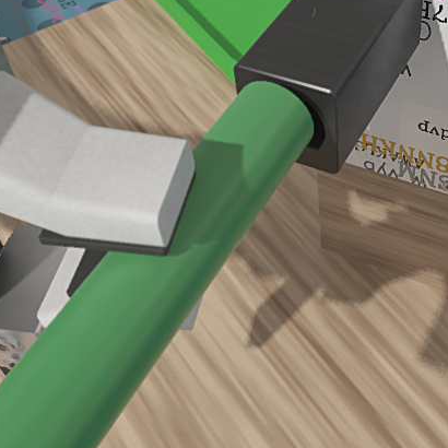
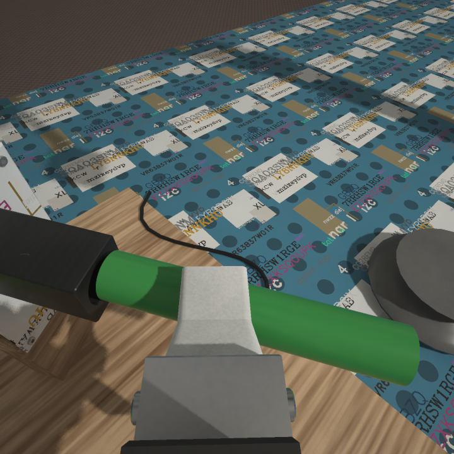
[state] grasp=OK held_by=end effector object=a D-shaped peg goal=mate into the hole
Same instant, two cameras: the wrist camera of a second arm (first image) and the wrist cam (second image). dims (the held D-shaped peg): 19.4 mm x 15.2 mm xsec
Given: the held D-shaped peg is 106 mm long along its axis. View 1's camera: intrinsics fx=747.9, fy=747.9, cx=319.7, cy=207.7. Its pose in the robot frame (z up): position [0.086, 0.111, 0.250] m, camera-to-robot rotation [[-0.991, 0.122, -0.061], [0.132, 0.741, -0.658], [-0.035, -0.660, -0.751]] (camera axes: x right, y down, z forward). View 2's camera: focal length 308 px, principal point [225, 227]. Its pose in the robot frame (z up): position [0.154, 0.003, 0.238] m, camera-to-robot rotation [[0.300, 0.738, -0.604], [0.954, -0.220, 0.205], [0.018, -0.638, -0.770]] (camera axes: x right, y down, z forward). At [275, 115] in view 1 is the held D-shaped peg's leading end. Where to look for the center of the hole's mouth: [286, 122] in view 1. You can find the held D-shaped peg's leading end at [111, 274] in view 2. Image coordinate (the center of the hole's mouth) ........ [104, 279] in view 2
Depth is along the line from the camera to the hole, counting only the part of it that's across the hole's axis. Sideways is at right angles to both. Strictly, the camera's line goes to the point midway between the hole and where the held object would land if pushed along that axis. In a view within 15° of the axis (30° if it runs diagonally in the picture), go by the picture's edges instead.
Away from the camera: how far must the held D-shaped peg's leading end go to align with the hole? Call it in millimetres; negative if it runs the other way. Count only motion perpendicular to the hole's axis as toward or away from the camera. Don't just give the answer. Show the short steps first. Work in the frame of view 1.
View 1: tip at [275, 115], hole at [286, 122]
View 2: tip at [111, 274], hole at [104, 279]
Let g be the gap along the axis, d the offset away from view 1's camera, and s the offset to the right in view 1
s ≈ -2.9 mm
In view 1 it looks 0.3 mm out along the axis: 0.77 g + 0.64 d + 0.01 s = 0.3
In view 2 it looks -2.3 mm across the axis (down is positive): 0.81 d - 0.59 s = -2.3
Solving: g = 4.5 mm, d = -5.0 mm
Answer: 5.0
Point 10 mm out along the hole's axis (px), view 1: [266, 149]
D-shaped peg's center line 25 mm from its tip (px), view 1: [220, 189]
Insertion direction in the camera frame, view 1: [0.43, -0.69, 0.58]
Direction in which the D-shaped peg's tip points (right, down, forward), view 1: [0.43, -0.69, 0.58]
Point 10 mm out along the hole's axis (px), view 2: [127, 285]
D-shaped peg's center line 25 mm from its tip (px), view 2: [172, 291]
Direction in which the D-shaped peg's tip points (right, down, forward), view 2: [-0.96, -0.22, 0.16]
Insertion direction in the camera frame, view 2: [-0.96, -0.22, 0.16]
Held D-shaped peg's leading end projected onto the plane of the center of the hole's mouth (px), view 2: [100, 271]
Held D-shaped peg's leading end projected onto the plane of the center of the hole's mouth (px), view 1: [284, 103]

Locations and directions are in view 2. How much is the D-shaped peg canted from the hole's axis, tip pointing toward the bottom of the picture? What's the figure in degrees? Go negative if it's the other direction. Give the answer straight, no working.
0
